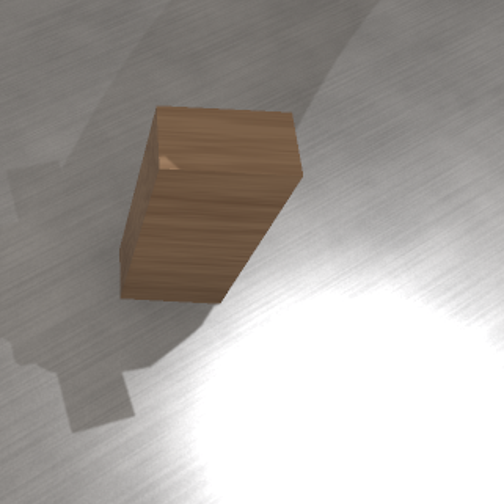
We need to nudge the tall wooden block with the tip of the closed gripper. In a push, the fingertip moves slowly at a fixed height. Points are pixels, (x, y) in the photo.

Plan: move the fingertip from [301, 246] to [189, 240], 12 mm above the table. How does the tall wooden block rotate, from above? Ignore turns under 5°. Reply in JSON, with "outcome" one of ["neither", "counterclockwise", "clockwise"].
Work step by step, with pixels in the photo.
In the photo, it goes mostly left.
The center of mass is at [193, 219]. Projected to the push's height, it's at [175, 260].
The push's line passes above the center of mass.
Pushing left, above the center of mass, turns it counterclockwise.
Answer: {"outcome": "counterclockwise"}
